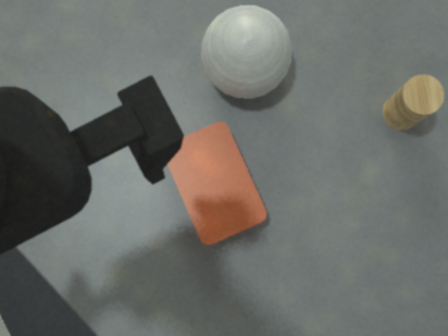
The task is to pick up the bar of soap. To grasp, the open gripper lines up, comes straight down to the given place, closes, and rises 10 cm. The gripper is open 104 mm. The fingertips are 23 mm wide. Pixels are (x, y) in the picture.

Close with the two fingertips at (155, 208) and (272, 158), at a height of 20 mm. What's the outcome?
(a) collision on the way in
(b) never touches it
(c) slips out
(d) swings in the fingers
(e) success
e
